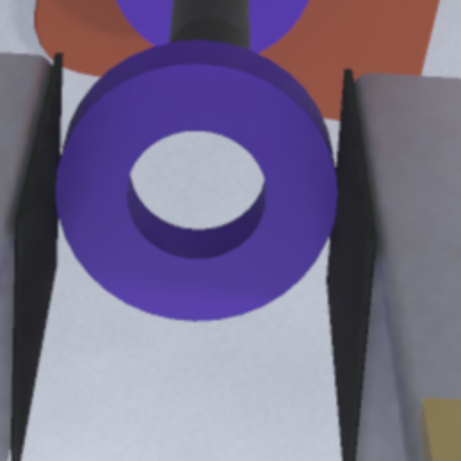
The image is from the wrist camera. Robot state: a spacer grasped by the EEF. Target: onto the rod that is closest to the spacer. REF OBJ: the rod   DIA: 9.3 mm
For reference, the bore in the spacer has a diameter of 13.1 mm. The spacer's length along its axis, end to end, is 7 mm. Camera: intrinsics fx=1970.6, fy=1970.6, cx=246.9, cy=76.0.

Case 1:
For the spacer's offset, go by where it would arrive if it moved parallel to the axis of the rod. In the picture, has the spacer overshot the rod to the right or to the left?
It has overshot to the left.
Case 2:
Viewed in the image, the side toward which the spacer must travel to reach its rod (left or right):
Right
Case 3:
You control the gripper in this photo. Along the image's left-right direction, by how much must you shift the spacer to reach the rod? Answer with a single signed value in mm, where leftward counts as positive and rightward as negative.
-0.7 mm
